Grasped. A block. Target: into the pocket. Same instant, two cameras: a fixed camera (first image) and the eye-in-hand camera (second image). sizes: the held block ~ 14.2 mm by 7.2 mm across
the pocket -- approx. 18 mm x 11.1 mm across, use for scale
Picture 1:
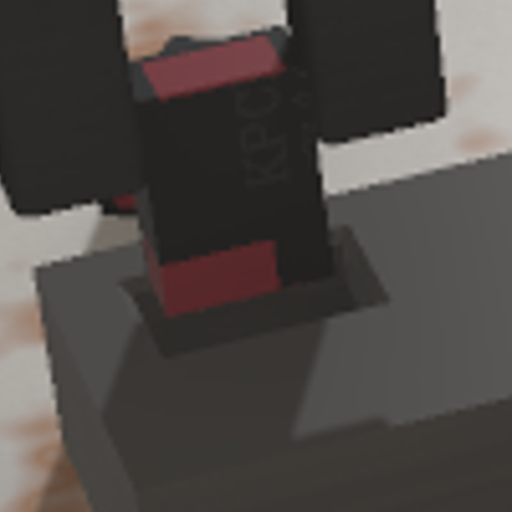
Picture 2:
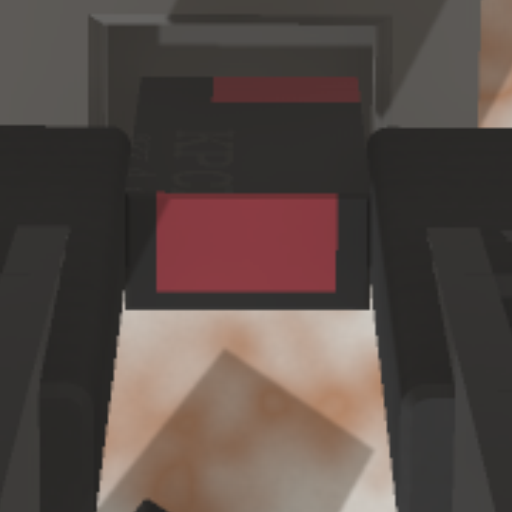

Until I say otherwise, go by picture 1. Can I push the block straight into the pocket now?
Yes. It's lined up and straight, so slide it straight in.
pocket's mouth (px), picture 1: (252, 291)
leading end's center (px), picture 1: (241, 276)
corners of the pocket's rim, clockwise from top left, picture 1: (129, 284), (340, 233), (376, 299), (162, 352)
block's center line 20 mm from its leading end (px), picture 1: (210, 67)
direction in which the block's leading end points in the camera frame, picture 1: [0.06, 0.84, 0.54]
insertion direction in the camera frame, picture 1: [0.06, 0.84, 0.54]
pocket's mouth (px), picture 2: (239, 109)
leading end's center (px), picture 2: (248, 127)
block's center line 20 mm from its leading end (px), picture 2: (248, 250)
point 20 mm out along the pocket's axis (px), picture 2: (237, 228)
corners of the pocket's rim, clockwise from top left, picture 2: (102, 28), (377, 30), (374, 188), (104, 187)
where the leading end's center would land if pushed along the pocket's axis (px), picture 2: (249, 121)
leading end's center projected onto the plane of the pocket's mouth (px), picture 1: (242, 288)
